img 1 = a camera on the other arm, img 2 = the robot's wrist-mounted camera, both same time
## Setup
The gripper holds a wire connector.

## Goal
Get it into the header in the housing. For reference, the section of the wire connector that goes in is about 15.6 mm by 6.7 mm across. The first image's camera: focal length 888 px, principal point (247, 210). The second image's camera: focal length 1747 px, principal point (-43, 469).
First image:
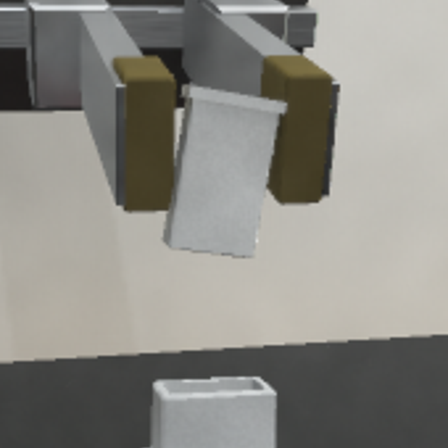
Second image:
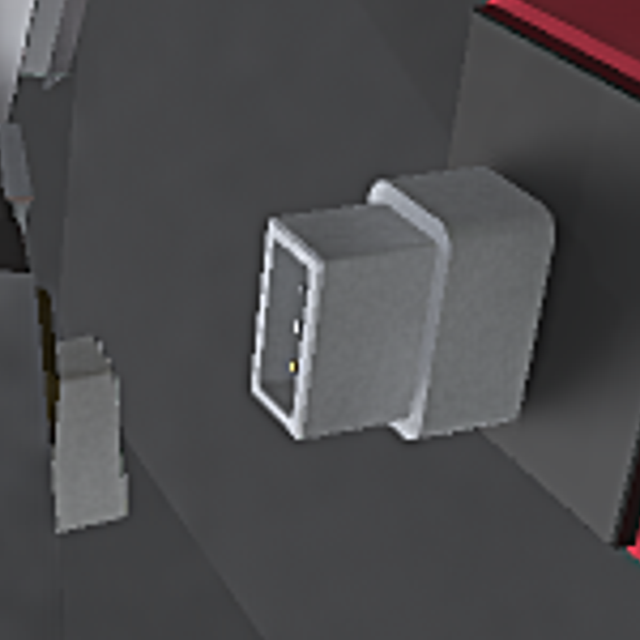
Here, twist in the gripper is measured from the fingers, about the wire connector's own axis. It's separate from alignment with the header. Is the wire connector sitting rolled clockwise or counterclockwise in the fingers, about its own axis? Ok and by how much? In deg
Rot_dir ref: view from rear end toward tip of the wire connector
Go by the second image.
Clockwise, 1 degree
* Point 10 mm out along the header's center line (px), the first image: (214, 327)
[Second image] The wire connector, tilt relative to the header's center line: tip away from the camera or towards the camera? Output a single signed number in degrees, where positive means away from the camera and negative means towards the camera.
-9
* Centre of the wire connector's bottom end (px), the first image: (207, 250)
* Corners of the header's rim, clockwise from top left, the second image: (273, 236), (310, 269), (292, 422), (257, 385)
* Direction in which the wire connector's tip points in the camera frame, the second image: [0.97, -0.23, 0.12]
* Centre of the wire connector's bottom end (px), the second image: (111, 426)
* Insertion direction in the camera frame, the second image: [0.95, -0.17, 0.27]
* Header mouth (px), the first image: (213, 386)
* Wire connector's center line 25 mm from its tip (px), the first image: (231, 110)
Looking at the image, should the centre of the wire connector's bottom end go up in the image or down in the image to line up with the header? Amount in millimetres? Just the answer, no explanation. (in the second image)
Up, 6.0 mm
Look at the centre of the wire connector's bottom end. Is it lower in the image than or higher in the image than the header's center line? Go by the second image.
Lower
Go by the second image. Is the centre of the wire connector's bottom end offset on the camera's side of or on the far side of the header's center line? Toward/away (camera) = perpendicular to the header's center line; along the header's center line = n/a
Camera's side
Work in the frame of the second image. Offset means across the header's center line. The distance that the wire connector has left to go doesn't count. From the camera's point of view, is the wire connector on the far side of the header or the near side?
The near side
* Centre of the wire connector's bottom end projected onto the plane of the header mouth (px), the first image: (205, 371)
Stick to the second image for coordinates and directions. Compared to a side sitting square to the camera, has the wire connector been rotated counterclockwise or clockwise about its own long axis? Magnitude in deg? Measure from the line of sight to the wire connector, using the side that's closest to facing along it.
Clockwise, 34 degrees
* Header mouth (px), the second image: (282, 330)
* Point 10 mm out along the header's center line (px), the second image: (187, 346)
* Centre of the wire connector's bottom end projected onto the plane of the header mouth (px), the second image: (333, 386)
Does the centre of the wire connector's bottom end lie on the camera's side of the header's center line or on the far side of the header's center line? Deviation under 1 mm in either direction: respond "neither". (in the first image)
Far side
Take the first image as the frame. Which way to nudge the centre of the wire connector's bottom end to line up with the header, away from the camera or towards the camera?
Towards
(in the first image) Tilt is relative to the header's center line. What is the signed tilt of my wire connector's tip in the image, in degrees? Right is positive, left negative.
-9°
